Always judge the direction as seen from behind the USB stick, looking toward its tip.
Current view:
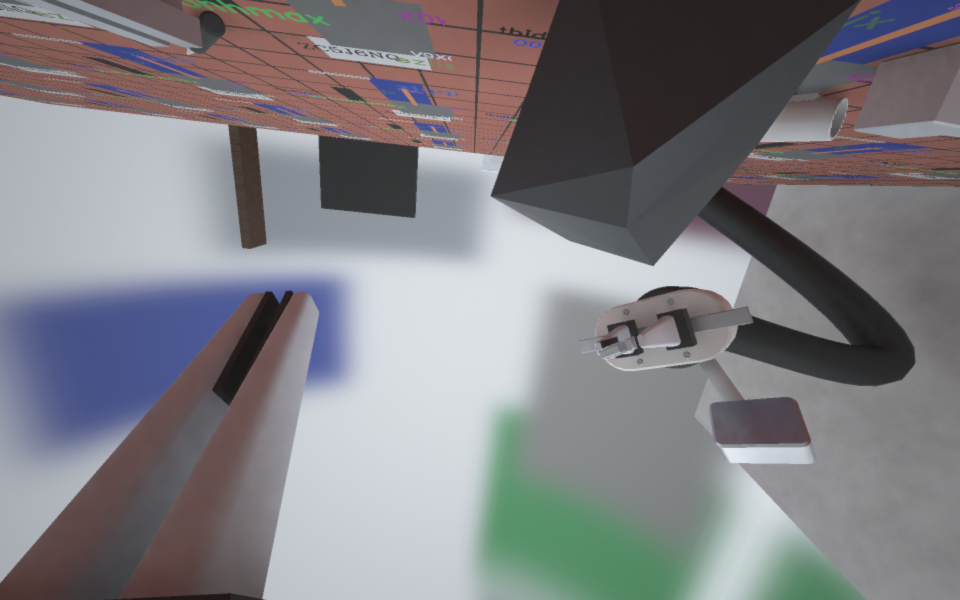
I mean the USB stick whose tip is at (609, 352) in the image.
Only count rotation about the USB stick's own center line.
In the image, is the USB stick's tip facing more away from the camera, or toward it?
toward
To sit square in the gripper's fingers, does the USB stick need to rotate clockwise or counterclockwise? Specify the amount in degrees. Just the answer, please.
counterclockwise, 10.6°
